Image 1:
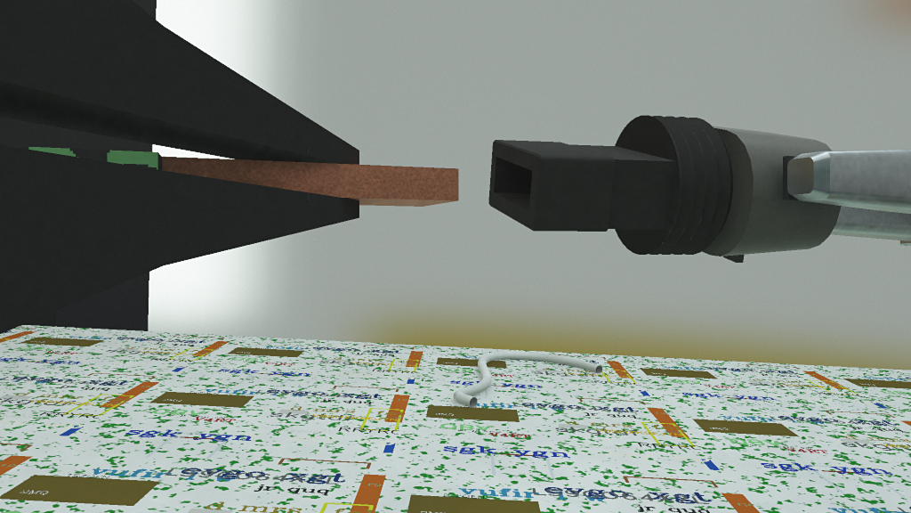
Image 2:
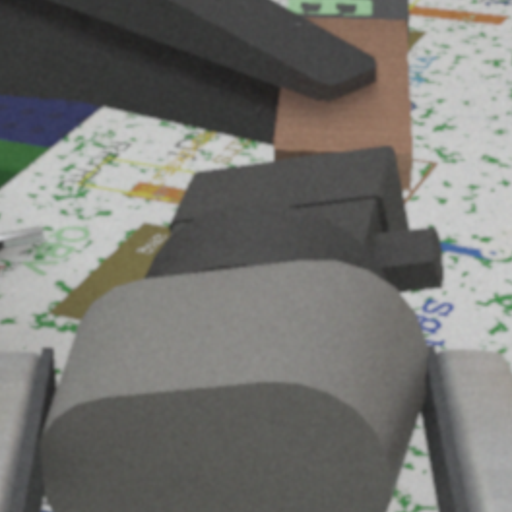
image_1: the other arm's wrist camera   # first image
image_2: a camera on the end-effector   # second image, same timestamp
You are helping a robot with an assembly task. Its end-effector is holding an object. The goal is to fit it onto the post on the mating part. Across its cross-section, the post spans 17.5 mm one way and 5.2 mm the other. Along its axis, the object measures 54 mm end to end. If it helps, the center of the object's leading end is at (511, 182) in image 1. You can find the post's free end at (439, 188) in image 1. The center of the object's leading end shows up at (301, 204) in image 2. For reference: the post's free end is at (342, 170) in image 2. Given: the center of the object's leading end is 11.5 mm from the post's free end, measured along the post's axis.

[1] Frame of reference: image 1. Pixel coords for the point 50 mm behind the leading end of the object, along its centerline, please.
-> (763, 188)
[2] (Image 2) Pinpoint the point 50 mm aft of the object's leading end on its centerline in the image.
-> (220, 452)
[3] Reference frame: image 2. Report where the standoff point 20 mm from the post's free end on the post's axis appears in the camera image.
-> (339, 248)
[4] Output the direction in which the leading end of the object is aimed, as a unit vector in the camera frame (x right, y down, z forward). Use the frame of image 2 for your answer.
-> [0.17, -0.56, 0.81]
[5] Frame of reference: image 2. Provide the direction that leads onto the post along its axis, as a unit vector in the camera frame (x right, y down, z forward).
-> [0.06, -0.57, 0.82]
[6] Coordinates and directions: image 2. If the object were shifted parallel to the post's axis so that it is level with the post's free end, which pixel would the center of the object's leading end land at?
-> (305, 161)
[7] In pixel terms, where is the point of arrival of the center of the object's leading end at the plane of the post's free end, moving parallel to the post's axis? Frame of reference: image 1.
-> (449, 180)
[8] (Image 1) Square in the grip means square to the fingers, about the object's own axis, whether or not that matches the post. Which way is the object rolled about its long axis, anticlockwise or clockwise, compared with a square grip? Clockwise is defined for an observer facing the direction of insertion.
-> anticlockwise
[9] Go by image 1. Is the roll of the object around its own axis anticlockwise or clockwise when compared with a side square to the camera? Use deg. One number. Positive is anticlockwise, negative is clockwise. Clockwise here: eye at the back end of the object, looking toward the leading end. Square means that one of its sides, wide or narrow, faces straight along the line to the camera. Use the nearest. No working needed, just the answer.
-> 8
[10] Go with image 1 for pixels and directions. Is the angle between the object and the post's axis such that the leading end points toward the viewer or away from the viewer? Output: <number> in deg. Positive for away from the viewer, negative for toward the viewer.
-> 6
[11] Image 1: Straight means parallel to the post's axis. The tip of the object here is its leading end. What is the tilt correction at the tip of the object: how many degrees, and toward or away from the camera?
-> 6° toward the camera
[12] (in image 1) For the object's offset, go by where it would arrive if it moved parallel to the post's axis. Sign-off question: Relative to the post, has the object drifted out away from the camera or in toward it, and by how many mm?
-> In toward the camera, 4.6 mm
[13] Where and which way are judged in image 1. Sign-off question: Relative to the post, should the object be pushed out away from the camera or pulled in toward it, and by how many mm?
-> Out away from the camera, 4.6 mm
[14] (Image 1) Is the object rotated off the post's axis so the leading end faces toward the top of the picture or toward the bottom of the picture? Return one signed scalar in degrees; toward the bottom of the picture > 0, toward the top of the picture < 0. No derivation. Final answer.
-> 1
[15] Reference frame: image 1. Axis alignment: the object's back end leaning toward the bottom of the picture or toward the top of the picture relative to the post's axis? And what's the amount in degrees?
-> up, 1°
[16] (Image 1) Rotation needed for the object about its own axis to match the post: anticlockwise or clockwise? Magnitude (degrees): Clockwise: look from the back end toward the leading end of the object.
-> clockwise, 13°
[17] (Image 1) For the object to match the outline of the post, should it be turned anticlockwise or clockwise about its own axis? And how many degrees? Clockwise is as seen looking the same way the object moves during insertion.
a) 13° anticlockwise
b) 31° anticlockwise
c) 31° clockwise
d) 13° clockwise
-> d
